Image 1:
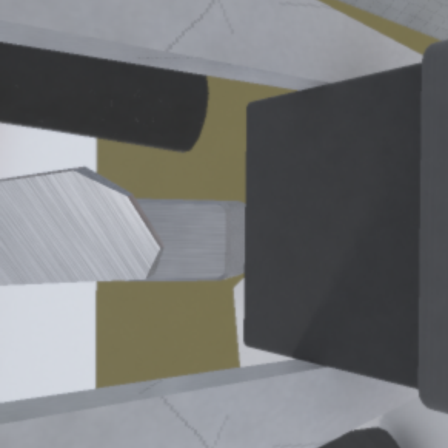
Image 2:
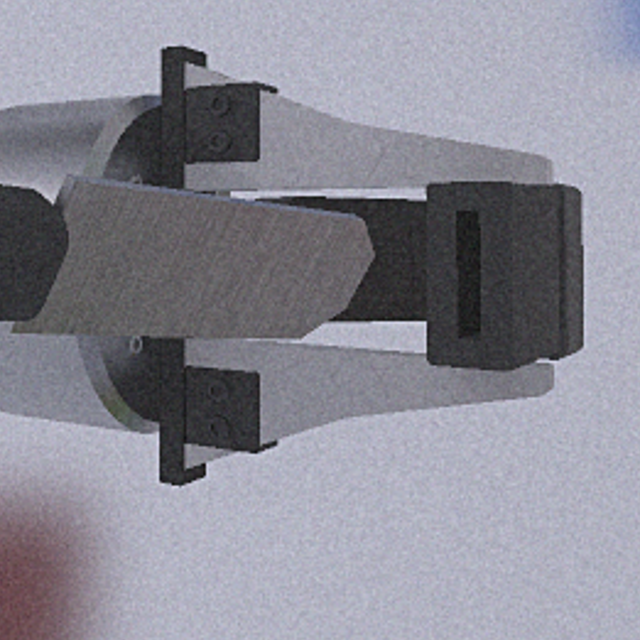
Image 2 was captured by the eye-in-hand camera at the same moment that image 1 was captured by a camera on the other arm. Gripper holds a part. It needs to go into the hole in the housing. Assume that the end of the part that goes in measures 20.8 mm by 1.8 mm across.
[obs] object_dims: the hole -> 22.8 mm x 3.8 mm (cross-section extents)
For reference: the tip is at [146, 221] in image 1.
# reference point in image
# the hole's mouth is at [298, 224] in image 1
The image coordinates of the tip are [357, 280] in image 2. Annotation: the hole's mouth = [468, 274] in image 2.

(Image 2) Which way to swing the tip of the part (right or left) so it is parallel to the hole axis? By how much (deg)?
left, 13.9 degrees
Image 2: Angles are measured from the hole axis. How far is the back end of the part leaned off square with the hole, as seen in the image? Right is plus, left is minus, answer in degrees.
-13.9°
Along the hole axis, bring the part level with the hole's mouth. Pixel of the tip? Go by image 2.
[426, 275]
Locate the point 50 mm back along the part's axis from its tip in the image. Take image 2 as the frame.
[128, 262]
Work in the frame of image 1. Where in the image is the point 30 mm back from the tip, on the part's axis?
[40, 231]
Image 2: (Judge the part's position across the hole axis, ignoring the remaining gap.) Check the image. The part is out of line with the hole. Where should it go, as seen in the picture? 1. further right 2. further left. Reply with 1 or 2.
1
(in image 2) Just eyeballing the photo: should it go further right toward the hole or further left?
It should go further right.
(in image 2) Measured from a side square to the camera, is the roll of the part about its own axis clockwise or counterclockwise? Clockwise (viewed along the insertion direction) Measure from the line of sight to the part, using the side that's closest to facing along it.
clockwise
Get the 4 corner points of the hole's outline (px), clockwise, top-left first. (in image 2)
[456, 210], [479, 210], [480, 340], [457, 339]
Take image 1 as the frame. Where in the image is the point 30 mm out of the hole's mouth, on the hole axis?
[209, 223]
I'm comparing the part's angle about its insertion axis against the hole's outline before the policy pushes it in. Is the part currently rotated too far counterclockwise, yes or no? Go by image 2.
No.
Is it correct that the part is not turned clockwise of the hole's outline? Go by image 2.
No
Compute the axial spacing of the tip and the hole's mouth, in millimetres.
36.2 mm
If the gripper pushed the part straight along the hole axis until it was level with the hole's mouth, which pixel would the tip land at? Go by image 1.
[245, 222]
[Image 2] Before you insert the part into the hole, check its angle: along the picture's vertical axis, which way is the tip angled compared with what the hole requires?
Down
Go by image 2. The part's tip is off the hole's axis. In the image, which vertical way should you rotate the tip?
Up
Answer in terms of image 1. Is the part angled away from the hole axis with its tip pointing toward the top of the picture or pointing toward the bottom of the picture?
up
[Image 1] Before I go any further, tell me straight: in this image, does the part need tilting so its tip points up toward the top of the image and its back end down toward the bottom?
No
